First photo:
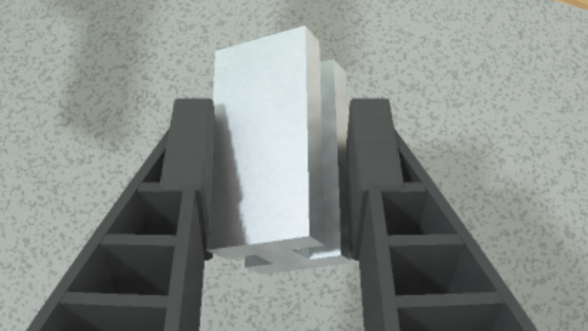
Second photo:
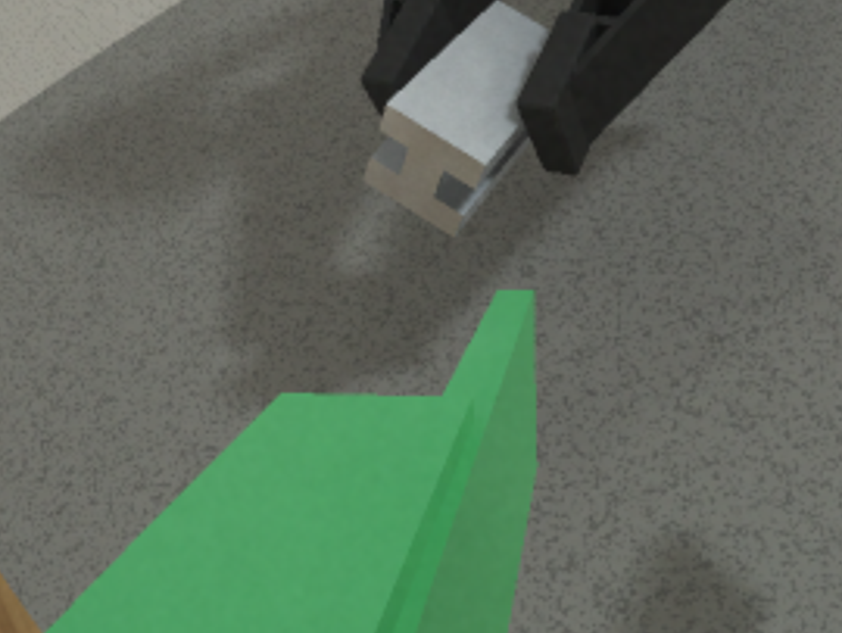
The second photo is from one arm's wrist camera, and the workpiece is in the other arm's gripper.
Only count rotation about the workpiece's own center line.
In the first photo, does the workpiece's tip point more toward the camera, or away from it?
Away
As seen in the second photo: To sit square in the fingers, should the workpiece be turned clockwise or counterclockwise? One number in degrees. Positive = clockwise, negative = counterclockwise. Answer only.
-27
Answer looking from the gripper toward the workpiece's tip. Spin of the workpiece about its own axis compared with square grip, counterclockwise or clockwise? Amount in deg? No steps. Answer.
27 degrees counterclockwise
